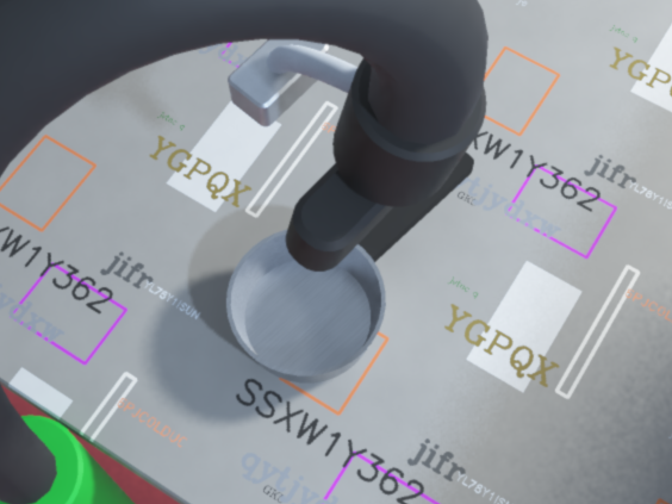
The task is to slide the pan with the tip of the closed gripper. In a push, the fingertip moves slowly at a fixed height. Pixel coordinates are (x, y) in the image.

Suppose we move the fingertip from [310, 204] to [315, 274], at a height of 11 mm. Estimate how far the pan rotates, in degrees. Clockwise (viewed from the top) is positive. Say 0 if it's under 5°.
0
